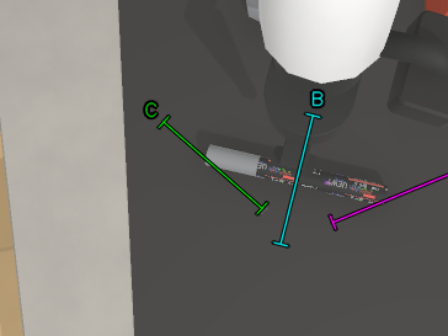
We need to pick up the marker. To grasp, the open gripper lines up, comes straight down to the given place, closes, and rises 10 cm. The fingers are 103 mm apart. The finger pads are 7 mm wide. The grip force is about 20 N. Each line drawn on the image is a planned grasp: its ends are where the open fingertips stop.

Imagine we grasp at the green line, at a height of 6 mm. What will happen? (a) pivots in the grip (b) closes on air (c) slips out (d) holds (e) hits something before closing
c
